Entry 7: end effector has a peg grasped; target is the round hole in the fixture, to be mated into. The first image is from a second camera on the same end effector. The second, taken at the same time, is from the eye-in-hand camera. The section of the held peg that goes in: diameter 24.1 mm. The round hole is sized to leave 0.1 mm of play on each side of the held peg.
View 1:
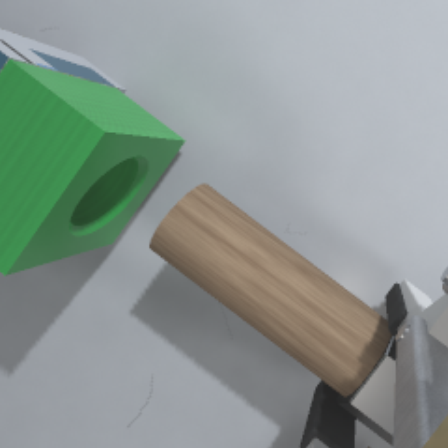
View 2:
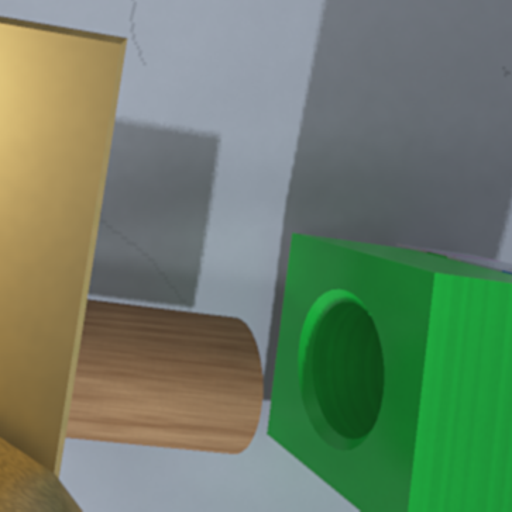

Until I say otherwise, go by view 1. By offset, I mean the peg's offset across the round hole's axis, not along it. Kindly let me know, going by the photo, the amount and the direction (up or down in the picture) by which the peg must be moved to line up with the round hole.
Down, 6.9 mm

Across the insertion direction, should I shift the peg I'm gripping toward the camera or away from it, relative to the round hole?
I should shift it toward the camera.

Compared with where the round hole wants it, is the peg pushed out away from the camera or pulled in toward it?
Pushed out

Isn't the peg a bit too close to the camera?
No
